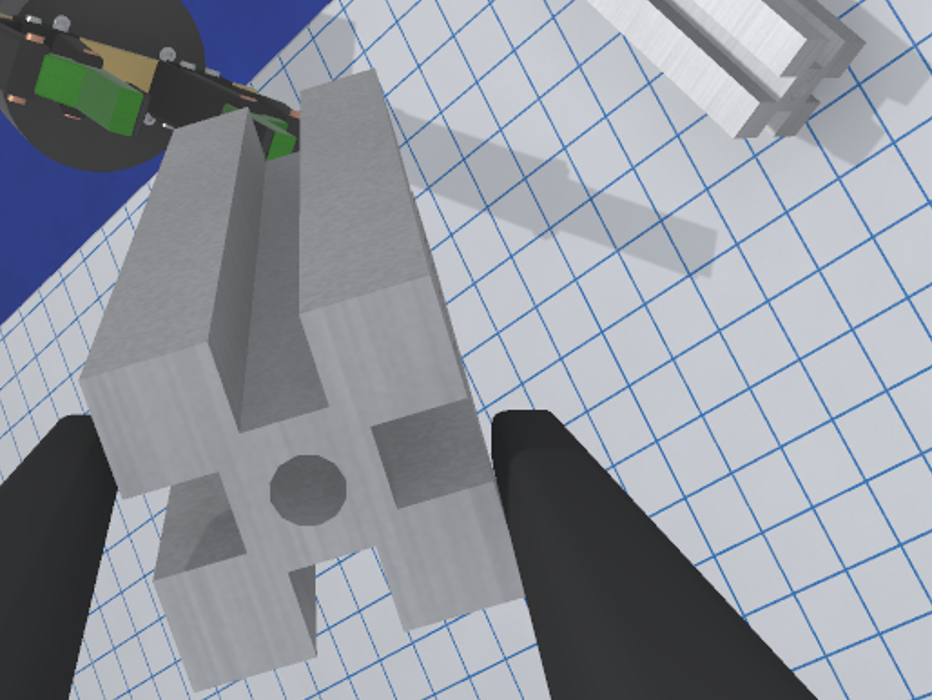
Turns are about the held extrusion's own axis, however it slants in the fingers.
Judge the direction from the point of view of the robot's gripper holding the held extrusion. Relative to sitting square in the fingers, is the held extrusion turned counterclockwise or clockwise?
counterclockwise
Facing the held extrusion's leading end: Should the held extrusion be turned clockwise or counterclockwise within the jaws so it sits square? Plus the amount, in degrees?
counterclockwise, 17°
